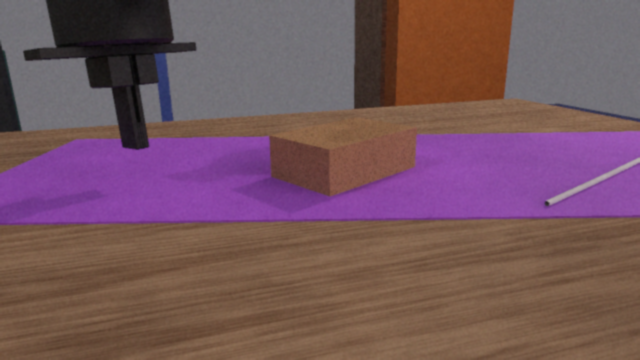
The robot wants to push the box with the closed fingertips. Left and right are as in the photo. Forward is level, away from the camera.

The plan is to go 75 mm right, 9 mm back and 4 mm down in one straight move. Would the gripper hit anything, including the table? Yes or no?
No
